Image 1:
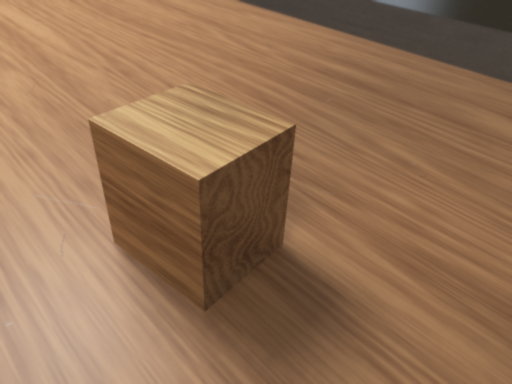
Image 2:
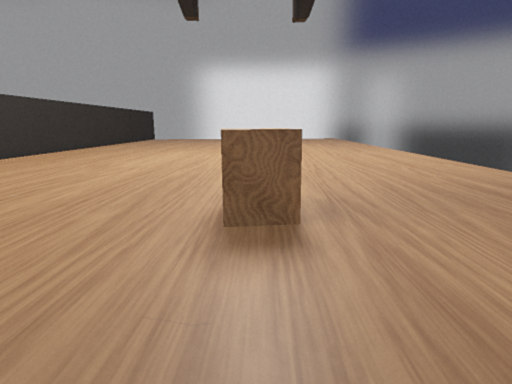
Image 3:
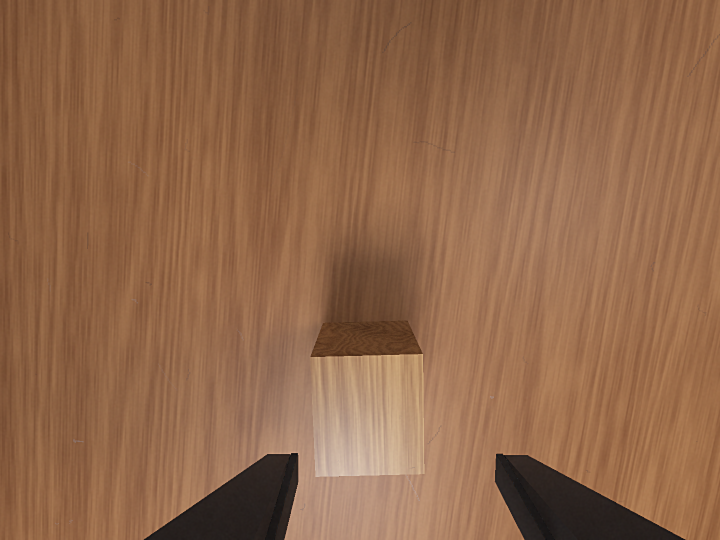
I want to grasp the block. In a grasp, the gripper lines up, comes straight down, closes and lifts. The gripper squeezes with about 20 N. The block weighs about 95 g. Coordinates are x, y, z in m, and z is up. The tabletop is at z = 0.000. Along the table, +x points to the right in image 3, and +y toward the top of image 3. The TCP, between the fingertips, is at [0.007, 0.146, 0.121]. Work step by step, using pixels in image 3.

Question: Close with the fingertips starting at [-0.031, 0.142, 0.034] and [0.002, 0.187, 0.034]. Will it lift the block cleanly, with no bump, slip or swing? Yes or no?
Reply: Open fingertips: [305, 368] and [371, 279]
Their height above the table: 0.034 m
Way in: clear.
The fingers overlap it by 0.025 m from their tips.
They meet a corner or a slope.
That's too steep for friction to hold.
Answer: No
